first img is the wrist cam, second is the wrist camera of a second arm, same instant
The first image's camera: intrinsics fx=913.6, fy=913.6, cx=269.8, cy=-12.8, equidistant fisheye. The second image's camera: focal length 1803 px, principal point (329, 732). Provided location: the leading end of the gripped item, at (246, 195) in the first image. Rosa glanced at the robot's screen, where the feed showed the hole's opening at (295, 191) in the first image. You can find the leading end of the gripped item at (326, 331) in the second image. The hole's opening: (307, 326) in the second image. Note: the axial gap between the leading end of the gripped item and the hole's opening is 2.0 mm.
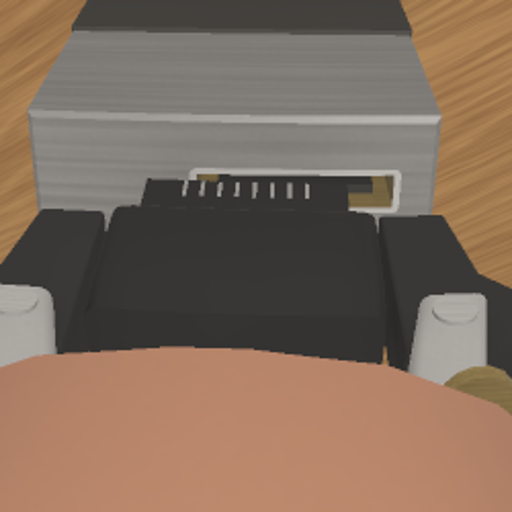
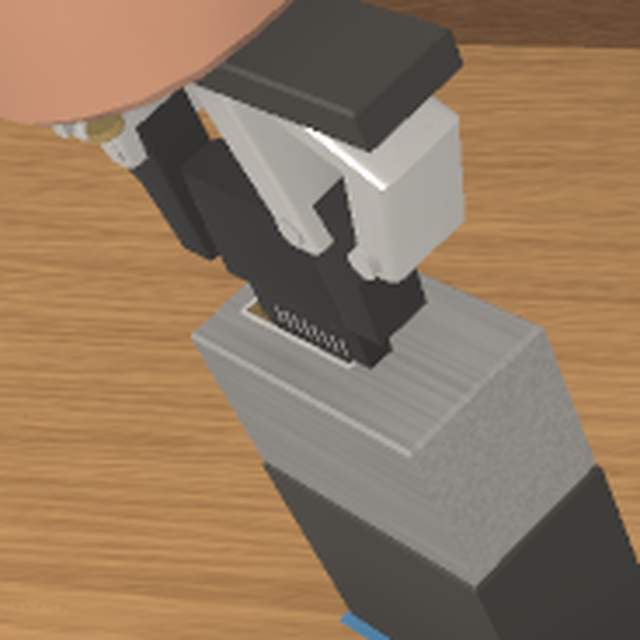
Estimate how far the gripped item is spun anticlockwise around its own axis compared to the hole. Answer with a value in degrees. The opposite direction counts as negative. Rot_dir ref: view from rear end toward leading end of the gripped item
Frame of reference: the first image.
0.0

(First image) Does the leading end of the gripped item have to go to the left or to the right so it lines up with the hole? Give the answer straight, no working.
right

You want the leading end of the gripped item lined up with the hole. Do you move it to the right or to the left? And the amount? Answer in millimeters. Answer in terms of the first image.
right, 6.6 mm

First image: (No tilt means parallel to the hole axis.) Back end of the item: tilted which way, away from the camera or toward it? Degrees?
Away from the camera, 3.1°

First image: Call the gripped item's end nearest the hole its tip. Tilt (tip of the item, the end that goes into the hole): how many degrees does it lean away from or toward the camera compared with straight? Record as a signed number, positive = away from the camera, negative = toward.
-3.1°
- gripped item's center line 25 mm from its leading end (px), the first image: (236, 317)
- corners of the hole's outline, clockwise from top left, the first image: (196, 173), (394, 175), (392, 207), (197, 205)
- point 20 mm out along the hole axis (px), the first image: (298, 275)
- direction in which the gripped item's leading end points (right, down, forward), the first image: [0.02, -0.35, 0.94]
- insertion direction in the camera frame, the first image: [0.00, -0.30, 0.95]
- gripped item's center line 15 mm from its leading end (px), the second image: (295, 258)
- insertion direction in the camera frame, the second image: [0.36, 0.54, 0.76]
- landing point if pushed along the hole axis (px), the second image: (331, 340)
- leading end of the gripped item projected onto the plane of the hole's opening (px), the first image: (247, 188)
